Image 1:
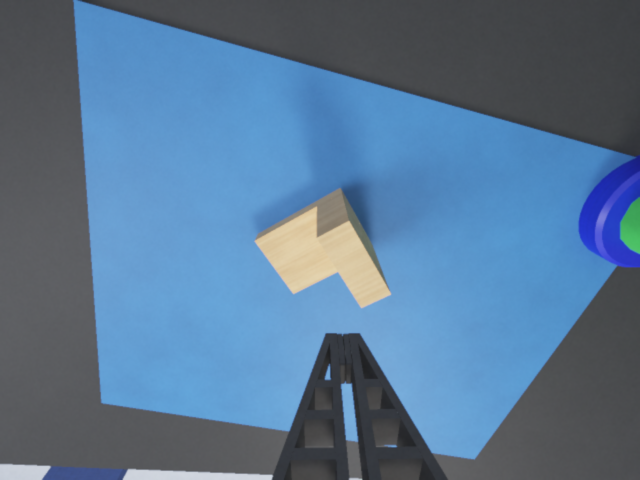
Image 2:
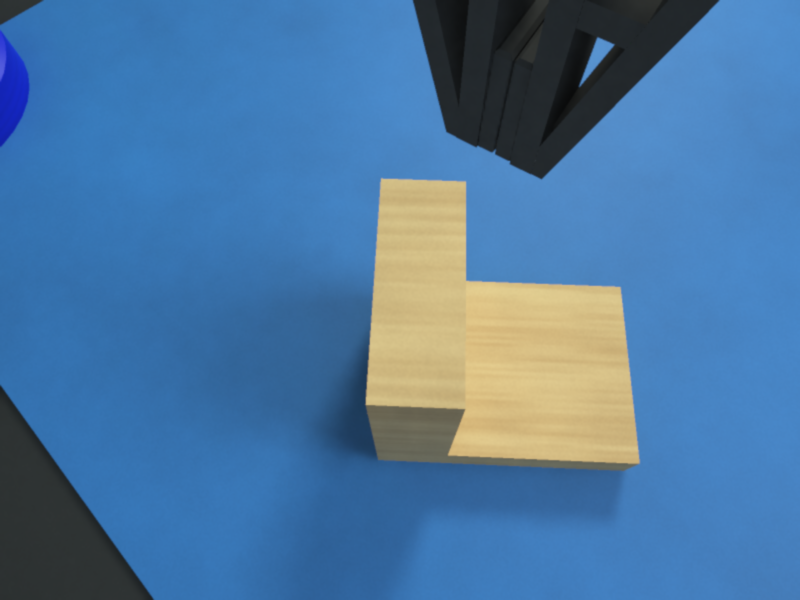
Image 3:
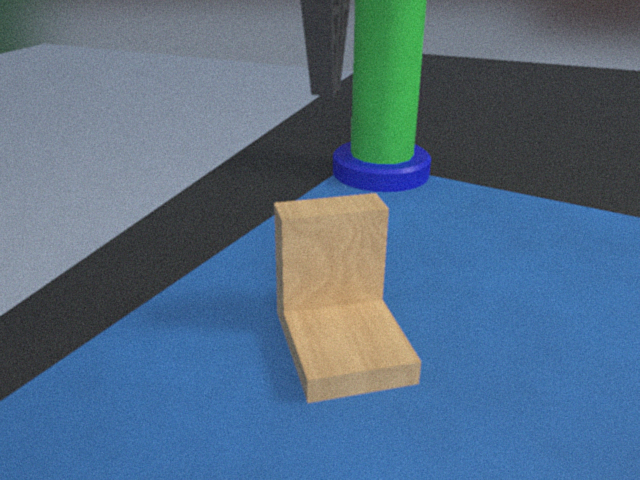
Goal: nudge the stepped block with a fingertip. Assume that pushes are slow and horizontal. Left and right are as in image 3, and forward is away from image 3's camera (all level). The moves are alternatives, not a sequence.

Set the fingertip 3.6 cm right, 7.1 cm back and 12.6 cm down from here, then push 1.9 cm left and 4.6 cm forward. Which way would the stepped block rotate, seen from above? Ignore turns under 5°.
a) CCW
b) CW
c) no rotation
c

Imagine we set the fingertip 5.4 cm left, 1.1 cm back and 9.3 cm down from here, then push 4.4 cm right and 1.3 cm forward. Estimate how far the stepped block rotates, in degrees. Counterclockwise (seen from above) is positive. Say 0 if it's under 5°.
-21

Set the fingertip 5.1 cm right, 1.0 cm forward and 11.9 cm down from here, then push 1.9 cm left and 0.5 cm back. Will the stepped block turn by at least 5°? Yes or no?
No
